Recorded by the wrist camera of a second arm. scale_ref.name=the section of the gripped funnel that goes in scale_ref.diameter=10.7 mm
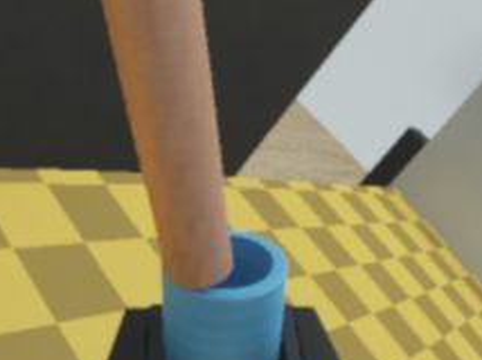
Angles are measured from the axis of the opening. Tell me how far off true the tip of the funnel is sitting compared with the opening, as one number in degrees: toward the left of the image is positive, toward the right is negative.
-8.4°
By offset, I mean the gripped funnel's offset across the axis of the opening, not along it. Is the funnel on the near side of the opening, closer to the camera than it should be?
Yes
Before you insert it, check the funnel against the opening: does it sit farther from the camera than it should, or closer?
Closer
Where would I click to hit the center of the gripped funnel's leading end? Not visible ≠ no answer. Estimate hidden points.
(199, 268)
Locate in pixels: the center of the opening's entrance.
(224, 260)
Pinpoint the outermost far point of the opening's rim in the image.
(224, 234)
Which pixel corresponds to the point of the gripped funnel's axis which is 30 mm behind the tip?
(158, 36)
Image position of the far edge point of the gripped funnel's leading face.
(200, 249)
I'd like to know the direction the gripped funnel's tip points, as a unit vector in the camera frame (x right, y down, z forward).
[0.15, 0.81, 0.57]
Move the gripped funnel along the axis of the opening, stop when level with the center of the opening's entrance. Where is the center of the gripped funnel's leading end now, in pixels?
(199, 275)
